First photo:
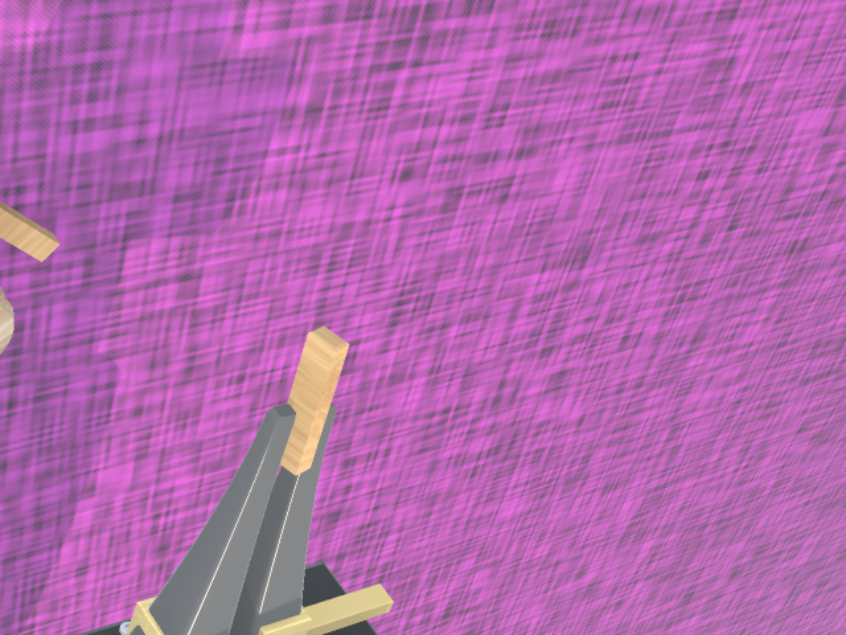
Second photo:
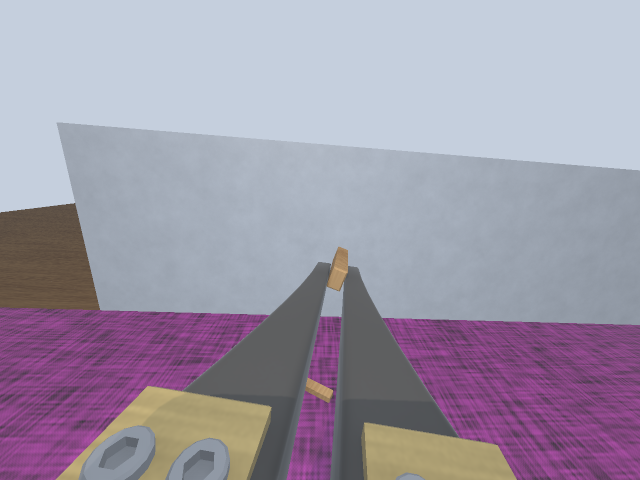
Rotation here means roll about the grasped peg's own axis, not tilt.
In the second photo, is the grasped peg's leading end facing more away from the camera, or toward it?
Away
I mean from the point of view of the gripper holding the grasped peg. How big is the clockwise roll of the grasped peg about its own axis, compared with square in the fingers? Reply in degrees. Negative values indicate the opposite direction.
14
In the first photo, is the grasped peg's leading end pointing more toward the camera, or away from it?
Toward
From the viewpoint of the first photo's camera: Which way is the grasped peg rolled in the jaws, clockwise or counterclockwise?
Counterclockwise
